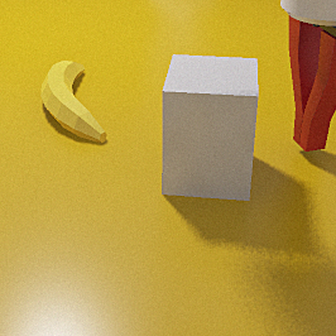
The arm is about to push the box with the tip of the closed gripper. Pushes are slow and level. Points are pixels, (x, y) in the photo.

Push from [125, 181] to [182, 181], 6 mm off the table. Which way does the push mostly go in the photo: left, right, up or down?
right

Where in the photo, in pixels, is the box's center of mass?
[210, 125]

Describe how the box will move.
It slides, and turns counterclockwise by about 20° (seen from above).
